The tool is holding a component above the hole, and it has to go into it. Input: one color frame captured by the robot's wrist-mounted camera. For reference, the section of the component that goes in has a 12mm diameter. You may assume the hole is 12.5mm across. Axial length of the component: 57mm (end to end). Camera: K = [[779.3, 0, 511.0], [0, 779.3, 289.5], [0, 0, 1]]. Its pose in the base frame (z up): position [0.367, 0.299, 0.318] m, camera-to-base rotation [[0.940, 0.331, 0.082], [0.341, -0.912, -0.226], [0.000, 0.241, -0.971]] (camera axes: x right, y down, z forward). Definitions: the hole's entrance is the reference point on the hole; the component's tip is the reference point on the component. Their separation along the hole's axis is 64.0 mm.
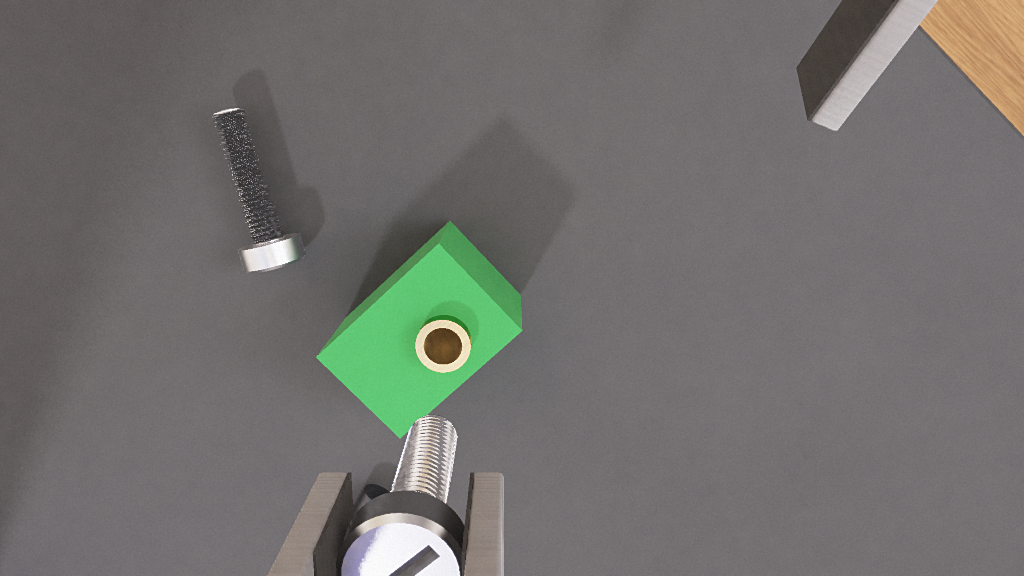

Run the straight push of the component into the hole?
Not yet. Move the component 3.4 mm left and 1.2 mm towards the camera. Then guide it straight in.
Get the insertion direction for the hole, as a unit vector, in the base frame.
[0.00, 0.00, -1.00]
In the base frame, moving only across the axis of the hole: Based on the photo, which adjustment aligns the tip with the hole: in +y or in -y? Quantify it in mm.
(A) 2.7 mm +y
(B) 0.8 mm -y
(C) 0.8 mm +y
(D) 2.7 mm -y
C
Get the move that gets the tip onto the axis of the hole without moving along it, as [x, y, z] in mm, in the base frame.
[-3.5, 0.8, 0.0]
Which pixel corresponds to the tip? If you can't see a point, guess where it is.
(433,436)
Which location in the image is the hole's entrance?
(442,346)
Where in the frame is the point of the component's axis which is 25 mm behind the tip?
(421,485)
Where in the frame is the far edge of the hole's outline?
(438,364)
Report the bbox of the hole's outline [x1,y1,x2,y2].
[423, 327, 462, 364]
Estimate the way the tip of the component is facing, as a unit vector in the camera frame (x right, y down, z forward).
[0.00, -0.24, 0.97]
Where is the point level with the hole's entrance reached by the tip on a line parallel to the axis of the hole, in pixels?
(452,352)
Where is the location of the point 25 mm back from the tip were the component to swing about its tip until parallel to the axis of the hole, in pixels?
(421,485)
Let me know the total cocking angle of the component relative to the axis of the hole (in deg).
0
